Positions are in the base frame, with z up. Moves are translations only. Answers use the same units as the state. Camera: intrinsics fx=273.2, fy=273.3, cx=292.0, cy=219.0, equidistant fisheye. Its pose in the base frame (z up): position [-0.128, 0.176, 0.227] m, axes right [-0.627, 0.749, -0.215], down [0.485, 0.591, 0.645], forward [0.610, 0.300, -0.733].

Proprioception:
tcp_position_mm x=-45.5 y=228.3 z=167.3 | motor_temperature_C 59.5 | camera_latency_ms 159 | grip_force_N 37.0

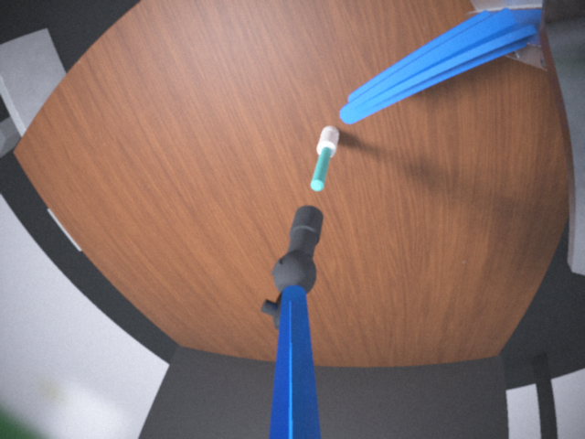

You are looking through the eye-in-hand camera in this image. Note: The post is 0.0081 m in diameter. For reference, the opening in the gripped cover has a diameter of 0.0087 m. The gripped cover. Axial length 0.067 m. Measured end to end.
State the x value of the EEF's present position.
-45.5 mm
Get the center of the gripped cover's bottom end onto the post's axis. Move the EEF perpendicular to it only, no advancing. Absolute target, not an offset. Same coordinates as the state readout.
x=-45.5 y=228.2 z=167.3
